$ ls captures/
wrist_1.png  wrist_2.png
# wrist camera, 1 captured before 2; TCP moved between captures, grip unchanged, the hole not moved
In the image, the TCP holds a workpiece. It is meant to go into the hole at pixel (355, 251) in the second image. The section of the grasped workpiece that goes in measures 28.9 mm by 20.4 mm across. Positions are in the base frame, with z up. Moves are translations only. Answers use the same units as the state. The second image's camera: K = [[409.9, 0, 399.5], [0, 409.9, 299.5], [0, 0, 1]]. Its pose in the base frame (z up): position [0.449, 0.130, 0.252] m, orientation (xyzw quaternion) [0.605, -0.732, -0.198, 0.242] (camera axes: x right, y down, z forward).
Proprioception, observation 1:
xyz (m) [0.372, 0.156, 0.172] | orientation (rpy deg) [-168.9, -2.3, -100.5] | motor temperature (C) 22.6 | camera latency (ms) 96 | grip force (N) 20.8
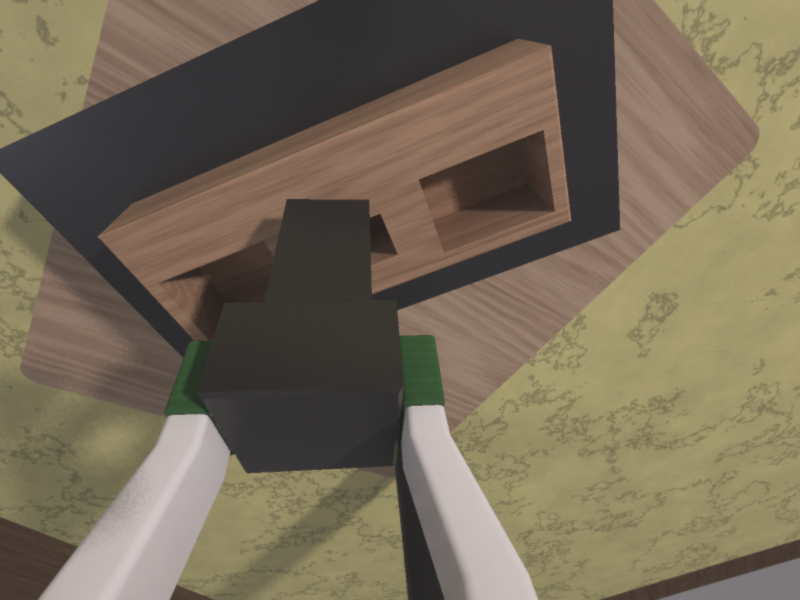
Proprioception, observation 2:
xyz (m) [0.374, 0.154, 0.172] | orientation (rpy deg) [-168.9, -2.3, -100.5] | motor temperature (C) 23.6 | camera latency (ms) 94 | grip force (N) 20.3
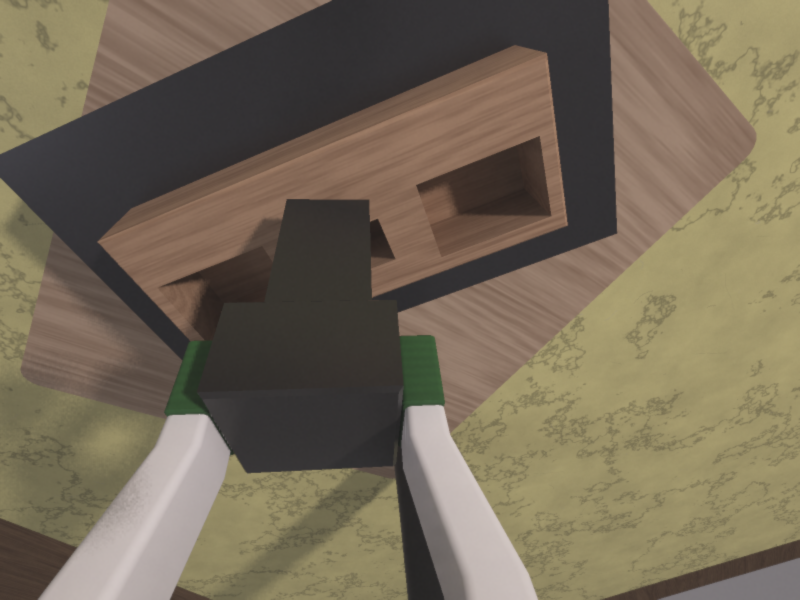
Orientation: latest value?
[-168.9, -2.3, -100.5]

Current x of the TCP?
0.374

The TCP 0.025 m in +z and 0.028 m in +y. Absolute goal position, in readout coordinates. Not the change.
[0.374, 0.182, 0.197]

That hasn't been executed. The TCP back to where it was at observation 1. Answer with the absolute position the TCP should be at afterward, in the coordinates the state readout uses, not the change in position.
[0.372, 0.156, 0.172]
